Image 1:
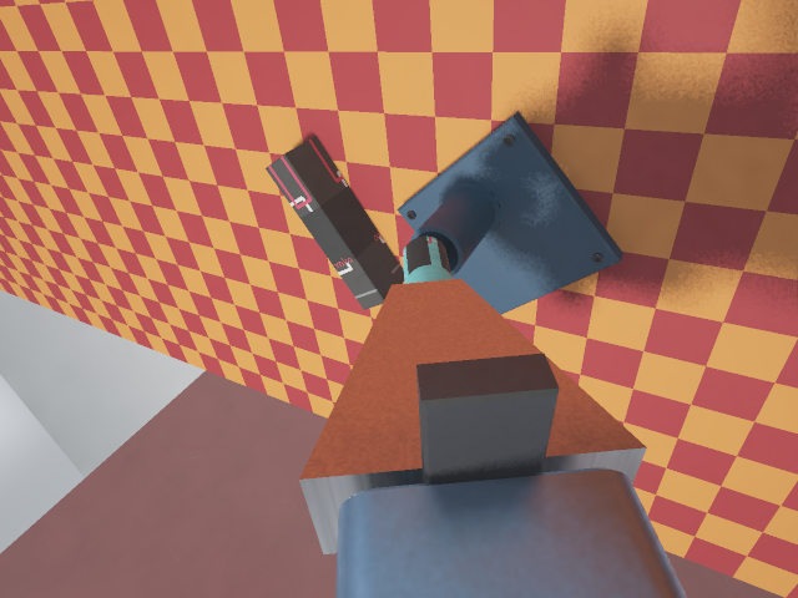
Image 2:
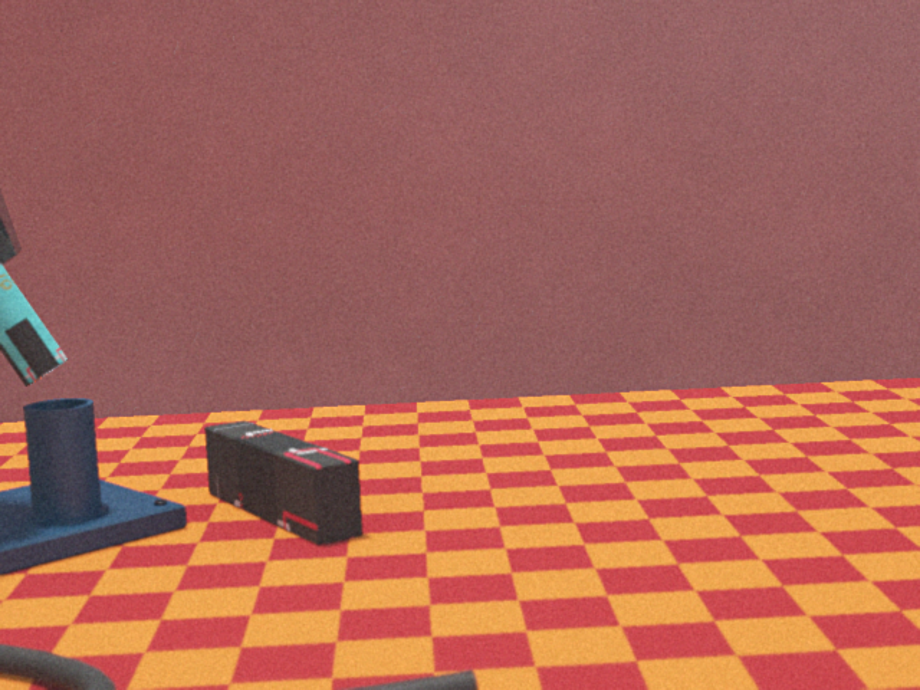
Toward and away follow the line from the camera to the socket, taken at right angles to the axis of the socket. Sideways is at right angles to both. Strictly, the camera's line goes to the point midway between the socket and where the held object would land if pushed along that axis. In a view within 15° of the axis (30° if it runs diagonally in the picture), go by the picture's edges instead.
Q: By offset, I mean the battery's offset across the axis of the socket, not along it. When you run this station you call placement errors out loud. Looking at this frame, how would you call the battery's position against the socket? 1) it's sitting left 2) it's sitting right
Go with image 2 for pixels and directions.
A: 1
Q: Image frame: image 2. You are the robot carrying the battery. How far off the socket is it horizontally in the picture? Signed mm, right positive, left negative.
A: -2.3 mm
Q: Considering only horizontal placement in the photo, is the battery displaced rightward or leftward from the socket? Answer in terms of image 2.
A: It's displaced leftward.
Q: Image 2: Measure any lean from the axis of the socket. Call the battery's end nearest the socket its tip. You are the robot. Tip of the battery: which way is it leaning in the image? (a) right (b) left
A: a
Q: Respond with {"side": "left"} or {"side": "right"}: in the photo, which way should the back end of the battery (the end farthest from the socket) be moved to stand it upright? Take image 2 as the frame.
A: {"side": "right"}
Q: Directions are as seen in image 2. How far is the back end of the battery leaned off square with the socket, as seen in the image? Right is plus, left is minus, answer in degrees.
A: -29°
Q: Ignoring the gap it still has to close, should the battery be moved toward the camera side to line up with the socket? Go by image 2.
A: No
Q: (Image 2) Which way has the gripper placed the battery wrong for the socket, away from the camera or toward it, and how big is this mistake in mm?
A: Toward the camera, 5.1 mm.
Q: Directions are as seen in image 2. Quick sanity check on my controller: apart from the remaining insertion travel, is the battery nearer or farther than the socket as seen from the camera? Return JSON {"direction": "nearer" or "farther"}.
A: {"direction": "nearer"}
